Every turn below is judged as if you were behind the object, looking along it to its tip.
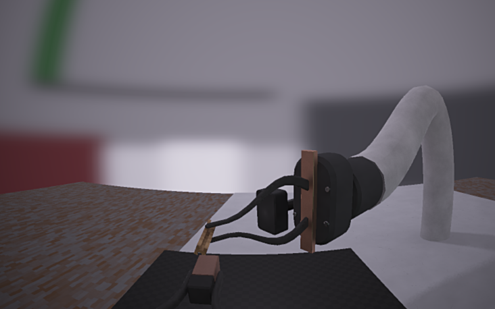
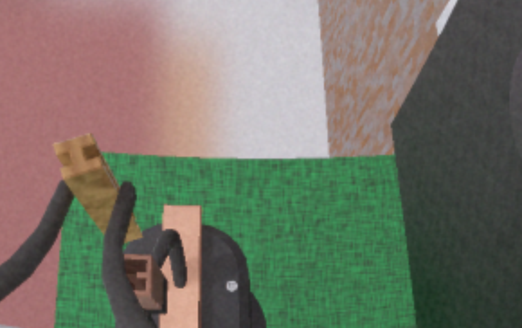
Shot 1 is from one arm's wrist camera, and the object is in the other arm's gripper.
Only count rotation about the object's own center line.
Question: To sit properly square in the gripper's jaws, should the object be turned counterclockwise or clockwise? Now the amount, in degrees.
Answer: Clockwise, 23°
